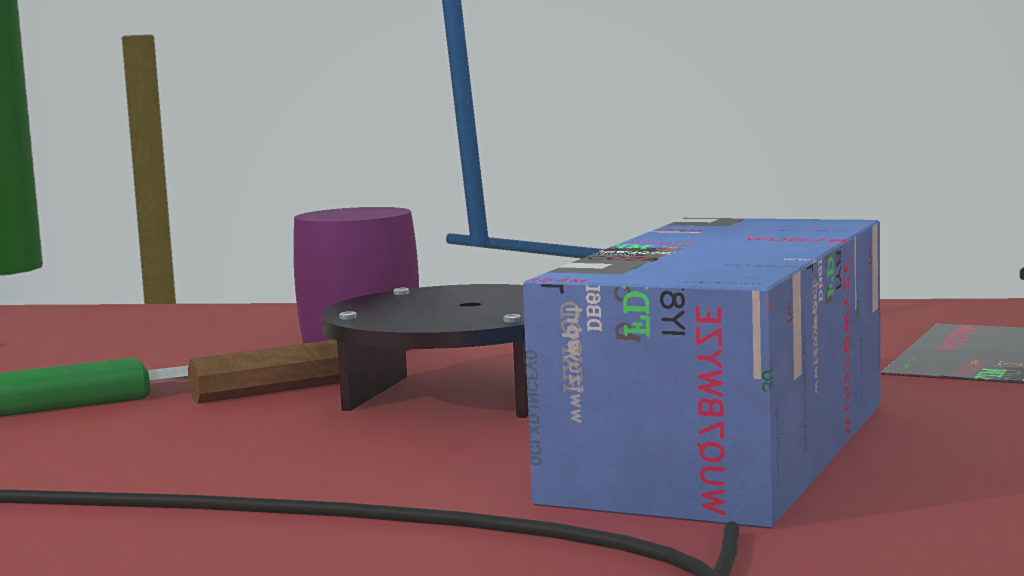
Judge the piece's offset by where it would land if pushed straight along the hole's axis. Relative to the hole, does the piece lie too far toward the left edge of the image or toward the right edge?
It lies too far toward the right edge.
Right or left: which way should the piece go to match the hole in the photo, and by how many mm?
Left, 4.2 mm
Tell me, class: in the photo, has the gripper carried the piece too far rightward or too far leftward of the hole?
It has carried it too far rightward.
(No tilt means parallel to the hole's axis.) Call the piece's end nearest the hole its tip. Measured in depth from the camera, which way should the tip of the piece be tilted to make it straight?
Toward the camera
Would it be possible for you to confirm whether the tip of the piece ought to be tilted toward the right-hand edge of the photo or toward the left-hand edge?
It ought to be tilted toward the left-hand edge.
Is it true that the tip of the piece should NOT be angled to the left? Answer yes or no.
no
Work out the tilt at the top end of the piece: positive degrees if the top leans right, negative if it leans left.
-4°
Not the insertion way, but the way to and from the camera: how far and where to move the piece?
11.7 mm closer to the camera
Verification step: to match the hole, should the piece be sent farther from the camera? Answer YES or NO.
NO
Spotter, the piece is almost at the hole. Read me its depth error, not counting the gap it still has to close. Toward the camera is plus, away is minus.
-11.7 mm
